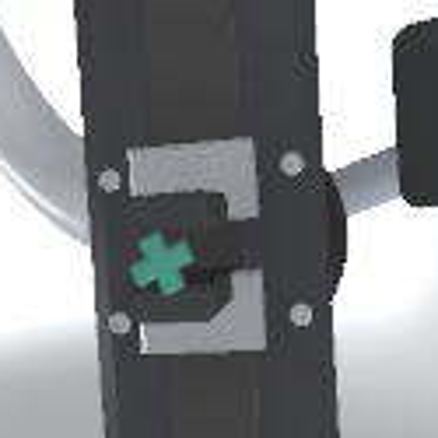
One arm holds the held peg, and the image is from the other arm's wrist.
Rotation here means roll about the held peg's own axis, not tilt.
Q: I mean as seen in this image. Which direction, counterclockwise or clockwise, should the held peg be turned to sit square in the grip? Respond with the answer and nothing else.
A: Clockwise

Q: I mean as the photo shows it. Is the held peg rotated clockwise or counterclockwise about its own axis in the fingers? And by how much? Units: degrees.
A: Counterclockwise, 23°

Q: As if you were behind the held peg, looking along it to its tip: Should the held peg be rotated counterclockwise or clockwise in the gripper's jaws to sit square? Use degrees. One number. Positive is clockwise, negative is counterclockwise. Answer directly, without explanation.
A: -23

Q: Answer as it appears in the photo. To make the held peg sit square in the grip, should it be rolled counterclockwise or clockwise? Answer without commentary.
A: Clockwise
